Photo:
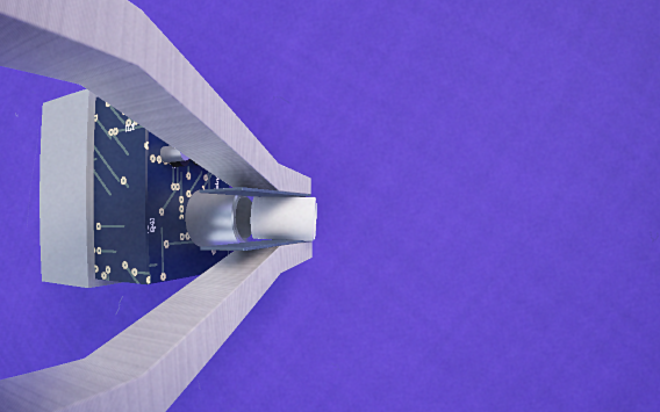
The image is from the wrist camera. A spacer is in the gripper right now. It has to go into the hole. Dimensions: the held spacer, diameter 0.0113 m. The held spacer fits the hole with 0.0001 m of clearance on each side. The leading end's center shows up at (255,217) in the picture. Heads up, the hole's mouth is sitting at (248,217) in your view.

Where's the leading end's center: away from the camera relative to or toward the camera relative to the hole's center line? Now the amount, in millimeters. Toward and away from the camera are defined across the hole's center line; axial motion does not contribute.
toward, 2 mm

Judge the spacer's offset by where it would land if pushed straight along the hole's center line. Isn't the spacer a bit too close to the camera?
Yes
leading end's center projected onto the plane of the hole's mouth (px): (244,217)
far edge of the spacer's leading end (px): (258,216)
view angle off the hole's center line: 60°
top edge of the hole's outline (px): (248,196)
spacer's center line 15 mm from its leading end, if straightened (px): (307,216)
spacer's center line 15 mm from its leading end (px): (312,219)

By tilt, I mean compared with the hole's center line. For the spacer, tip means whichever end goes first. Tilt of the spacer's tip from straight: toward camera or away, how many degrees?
Toward, 18°

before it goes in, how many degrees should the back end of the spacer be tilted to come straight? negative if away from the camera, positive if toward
+18°
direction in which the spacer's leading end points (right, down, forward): [-0.98, -0.03, 0.18]

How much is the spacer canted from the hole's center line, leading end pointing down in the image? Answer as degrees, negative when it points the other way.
-3
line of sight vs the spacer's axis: 79°
